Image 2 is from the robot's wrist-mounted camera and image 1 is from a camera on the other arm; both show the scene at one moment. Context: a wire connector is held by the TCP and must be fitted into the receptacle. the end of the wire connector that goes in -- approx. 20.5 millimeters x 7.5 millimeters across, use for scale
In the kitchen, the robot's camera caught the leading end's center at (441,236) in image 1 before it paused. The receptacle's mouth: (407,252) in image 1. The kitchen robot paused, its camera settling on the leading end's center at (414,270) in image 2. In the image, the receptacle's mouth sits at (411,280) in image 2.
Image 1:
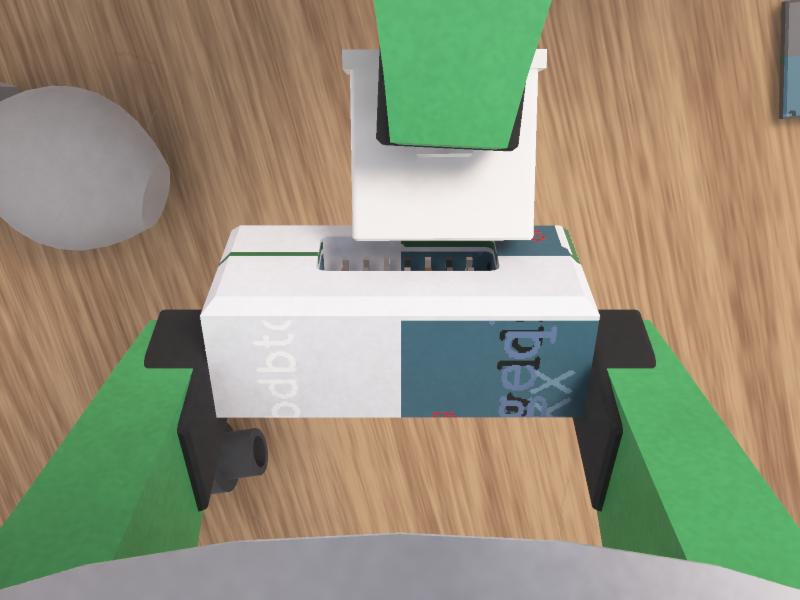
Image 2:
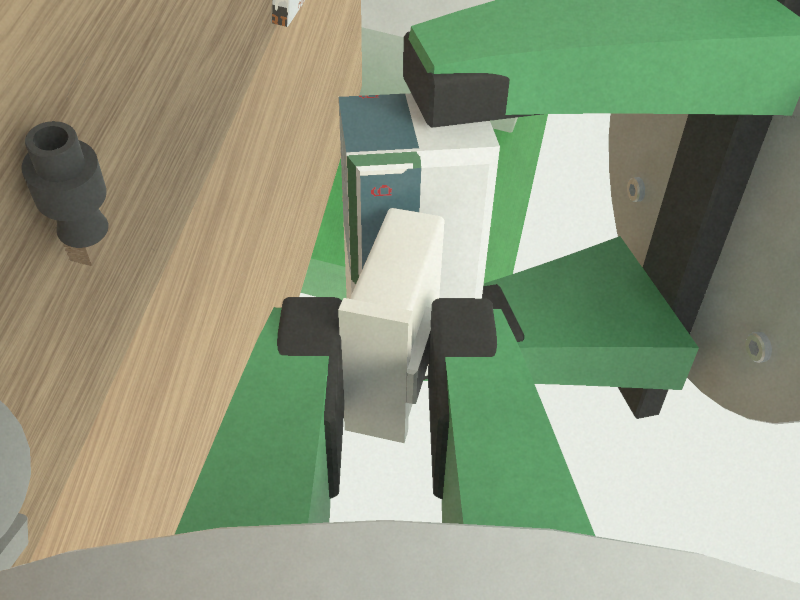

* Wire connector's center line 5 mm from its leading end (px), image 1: (441,193)
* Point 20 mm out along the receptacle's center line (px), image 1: (408,87)
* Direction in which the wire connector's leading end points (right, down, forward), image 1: [0.00, 0.98, 0.20]
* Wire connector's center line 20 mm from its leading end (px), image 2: (375,377)
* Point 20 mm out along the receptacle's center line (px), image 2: (433,387)
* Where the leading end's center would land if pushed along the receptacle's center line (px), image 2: (412,259)
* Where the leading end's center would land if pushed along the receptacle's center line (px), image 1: (441,253)
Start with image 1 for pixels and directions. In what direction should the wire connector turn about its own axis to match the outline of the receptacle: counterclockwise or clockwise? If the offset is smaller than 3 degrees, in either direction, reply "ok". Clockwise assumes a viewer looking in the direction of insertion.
ok
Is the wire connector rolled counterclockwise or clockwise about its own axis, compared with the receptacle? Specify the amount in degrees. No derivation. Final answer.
0.0 degrees
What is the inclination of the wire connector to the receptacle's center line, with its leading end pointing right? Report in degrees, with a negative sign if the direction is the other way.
1.0
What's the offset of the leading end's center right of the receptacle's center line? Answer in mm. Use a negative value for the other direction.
4.0
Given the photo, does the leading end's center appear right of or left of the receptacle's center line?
Right
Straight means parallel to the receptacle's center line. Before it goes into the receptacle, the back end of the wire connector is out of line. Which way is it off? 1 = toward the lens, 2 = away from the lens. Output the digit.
2
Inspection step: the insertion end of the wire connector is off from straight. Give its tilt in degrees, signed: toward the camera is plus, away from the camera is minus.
21.5°
